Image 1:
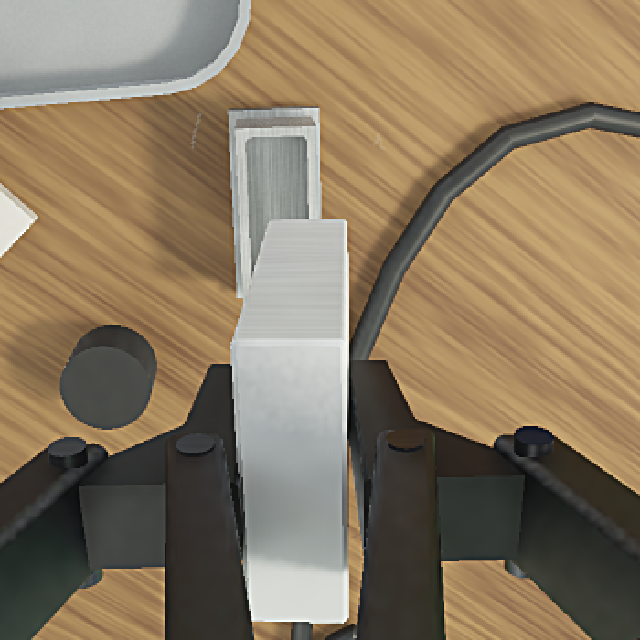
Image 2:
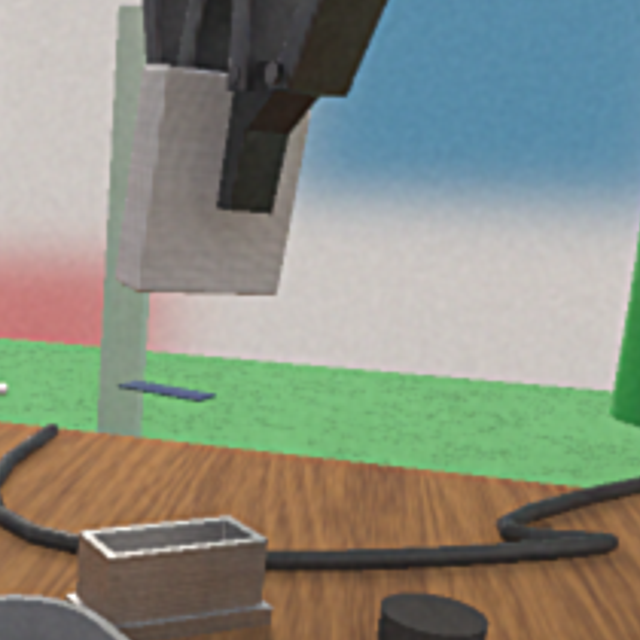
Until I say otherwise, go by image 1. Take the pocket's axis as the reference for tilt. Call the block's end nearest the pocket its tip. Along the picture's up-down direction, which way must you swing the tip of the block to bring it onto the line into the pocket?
Downward
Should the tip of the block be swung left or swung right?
It should be swung left.
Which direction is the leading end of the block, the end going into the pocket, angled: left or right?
right
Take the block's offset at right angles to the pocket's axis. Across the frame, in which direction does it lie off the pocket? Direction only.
right
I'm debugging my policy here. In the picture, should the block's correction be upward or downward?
Upward
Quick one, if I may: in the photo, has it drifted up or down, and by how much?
Down, 3 mm
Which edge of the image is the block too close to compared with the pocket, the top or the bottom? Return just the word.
bottom
